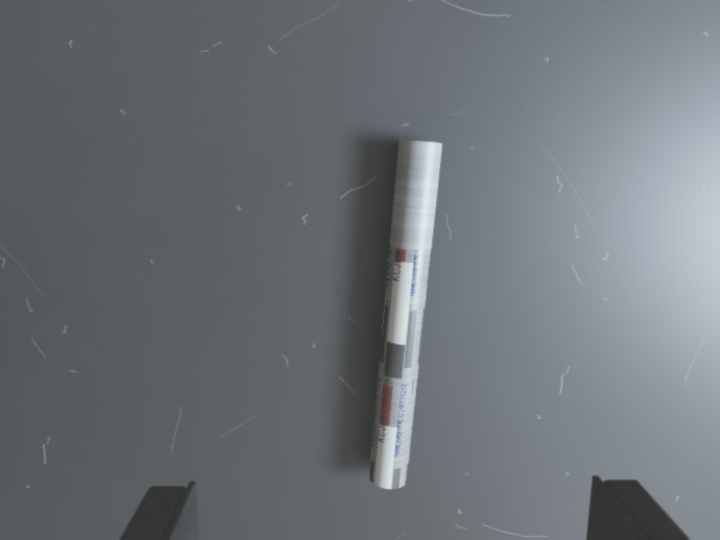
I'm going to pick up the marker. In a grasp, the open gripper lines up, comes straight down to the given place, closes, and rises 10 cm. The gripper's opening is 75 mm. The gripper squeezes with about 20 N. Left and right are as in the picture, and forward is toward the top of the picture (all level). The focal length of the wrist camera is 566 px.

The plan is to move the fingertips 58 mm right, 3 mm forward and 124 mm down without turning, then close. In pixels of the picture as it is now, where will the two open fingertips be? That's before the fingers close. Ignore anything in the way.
(418, 315) and (600, 314)

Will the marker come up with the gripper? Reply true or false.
false
